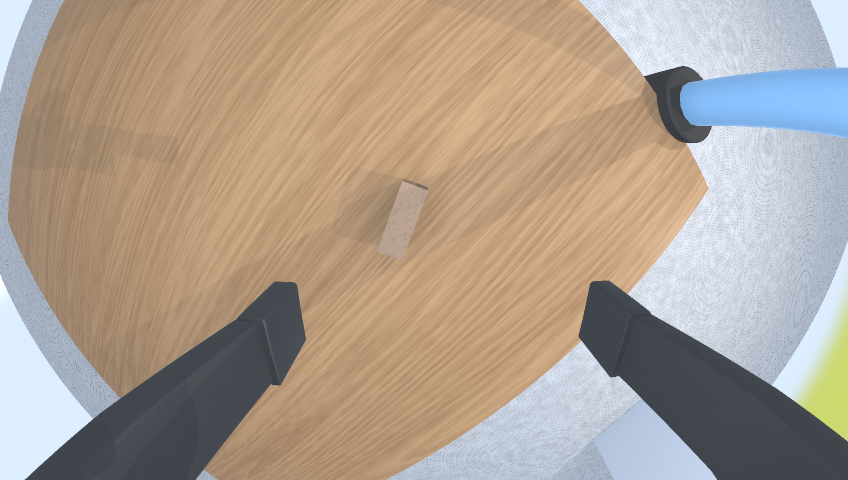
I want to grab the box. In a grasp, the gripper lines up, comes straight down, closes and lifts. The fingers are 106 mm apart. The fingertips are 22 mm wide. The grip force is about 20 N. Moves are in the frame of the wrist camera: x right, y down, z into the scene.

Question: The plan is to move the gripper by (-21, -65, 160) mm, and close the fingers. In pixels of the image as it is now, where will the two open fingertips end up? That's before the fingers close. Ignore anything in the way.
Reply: (349, 196) and (470, 196)

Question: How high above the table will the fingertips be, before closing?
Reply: 16 mm

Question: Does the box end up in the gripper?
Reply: Yes

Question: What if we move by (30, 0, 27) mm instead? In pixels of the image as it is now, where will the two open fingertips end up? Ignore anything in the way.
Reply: (389, 301) and (608, 295)

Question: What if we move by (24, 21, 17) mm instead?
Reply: (375, 354) and (607, 342)

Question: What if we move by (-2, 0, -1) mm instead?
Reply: (296, 313) and (580, 311)

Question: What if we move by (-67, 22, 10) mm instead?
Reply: (191, 342) and (409, 364)

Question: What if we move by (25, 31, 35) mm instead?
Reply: (383, 360) and (588, 349)

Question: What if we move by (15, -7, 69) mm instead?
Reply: (371, 274) and (550, 273)

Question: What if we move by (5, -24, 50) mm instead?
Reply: (347, 246) and (549, 246)

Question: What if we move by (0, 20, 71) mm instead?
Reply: (348, 318) and (525, 317)
